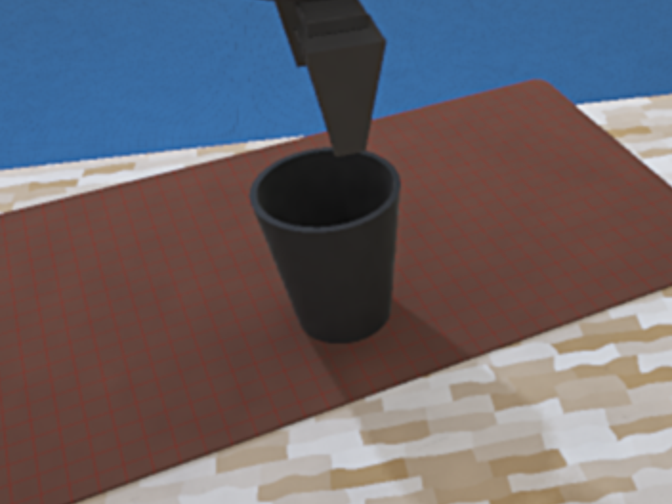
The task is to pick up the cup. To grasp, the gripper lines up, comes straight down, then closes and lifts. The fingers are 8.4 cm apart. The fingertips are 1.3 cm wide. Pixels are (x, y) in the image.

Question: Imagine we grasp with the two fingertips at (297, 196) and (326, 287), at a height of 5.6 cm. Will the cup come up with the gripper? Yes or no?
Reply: Yes
